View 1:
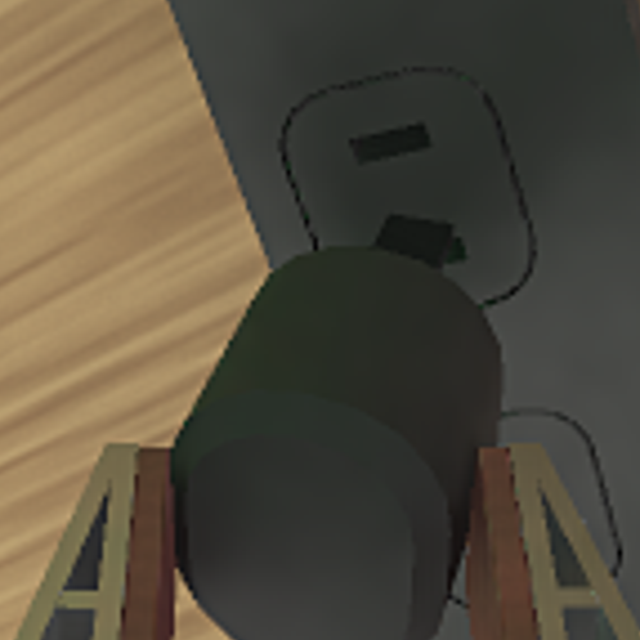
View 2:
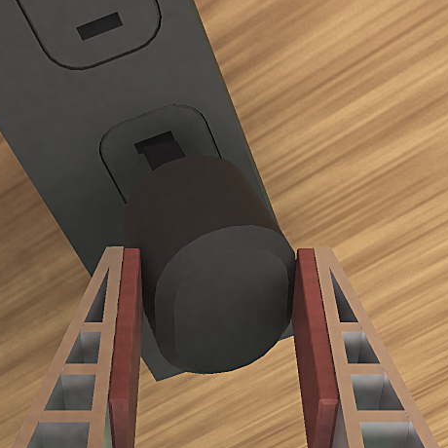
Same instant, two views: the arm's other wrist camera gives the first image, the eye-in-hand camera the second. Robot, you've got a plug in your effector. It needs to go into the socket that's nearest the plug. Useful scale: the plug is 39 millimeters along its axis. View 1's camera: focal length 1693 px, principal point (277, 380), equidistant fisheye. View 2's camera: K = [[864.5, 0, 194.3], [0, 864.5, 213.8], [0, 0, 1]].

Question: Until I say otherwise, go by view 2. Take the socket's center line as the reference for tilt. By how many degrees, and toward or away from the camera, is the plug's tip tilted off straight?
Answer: 3 degrees, away from the camera.
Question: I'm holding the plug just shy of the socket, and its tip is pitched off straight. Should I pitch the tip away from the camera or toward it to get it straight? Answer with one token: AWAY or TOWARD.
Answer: TOWARD
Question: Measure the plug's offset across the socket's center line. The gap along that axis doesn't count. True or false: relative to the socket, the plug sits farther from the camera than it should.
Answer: False
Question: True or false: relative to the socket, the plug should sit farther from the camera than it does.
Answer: True
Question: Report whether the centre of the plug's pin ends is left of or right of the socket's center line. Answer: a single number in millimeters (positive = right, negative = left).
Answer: -1.2
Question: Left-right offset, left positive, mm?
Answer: 1.2 mm
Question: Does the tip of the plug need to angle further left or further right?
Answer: Further right
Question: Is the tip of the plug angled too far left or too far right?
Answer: Too far left
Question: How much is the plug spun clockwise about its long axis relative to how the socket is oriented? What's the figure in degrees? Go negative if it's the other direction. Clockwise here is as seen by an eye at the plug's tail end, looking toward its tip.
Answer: +19
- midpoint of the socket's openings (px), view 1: (409, 200)
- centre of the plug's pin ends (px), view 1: (420, 279)
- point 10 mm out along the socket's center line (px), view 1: (400, 251)
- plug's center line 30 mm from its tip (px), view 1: (332, 483)
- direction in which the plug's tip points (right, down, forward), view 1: [0.30, -0.59, 0.75]
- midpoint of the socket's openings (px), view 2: (166, 166)
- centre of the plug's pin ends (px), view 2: (161, 175)
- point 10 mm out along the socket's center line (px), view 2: (172, 198)
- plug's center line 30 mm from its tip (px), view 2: (212, 275)
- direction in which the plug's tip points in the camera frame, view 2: [-0.30, -0.56, 0.77]
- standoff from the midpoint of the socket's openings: 7.9 mm
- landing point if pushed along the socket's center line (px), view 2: (156, 150)
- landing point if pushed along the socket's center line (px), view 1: (426, 239)
